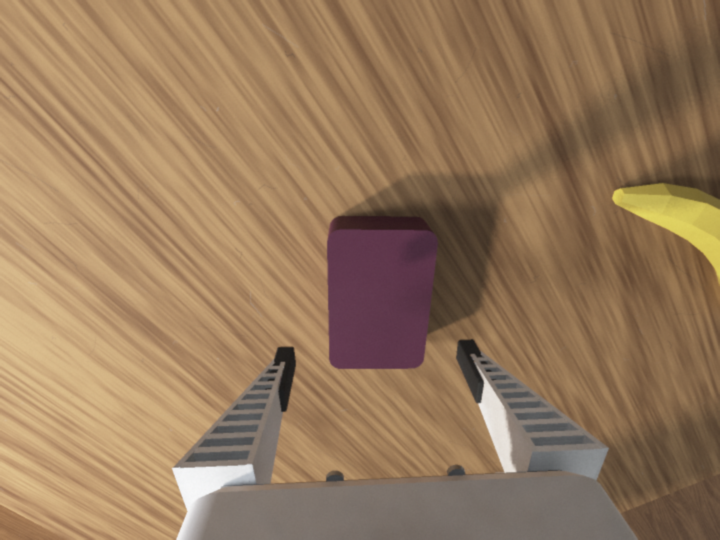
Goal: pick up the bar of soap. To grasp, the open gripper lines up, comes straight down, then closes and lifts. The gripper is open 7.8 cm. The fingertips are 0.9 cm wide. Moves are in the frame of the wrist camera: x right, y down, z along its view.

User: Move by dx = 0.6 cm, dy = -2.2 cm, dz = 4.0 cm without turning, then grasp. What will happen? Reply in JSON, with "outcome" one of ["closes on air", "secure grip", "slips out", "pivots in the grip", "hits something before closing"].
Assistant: {"outcome": "secure grip"}

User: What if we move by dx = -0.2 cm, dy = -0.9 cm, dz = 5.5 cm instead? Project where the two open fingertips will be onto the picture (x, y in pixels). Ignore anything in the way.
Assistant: (308, 319) and (430, 315)

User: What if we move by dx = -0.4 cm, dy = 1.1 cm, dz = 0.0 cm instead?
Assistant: (286, 379) and (447, 372)

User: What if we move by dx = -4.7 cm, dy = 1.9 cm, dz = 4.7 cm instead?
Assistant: (233, 367) and (359, 362)

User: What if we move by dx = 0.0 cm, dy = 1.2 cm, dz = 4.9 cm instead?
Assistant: (310, 355) and (434, 350)

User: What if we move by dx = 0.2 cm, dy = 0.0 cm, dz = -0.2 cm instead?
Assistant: (297, 356) and (461, 350)

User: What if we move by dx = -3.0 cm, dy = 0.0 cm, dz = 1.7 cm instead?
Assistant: (243, 347) and (390, 342)

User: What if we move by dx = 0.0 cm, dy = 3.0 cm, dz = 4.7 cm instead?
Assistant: (309, 385) and (435, 380)
